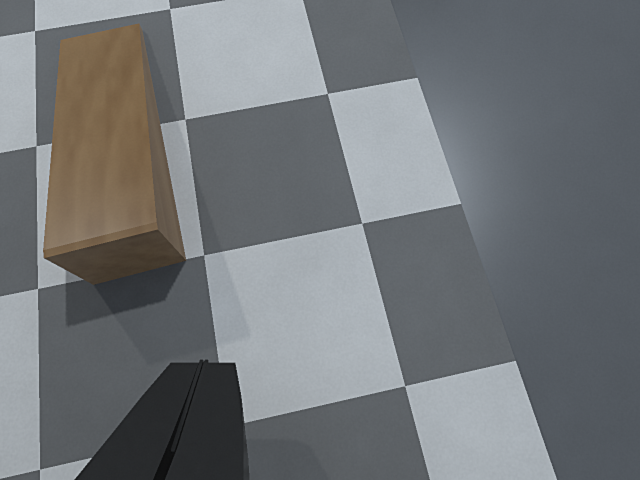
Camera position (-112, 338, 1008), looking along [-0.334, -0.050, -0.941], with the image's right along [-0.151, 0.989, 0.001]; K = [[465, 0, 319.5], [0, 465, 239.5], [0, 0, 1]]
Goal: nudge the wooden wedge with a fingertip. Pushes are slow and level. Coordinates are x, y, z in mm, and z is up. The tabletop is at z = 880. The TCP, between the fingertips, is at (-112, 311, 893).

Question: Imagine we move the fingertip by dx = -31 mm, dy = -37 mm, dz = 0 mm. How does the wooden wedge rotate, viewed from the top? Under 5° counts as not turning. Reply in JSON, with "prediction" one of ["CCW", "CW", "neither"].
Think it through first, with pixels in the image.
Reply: The push goes from (208, 387) to (97, 241).
In the image, it goes mostly up.
The center of mass is at (113, 161). Projected to the push's height, it's at (106, 153).
The push's line passes left of the center of mass.
Pushing up, left of the center of mass, turns it clockwise.
Answer: {"prediction": "CW"}
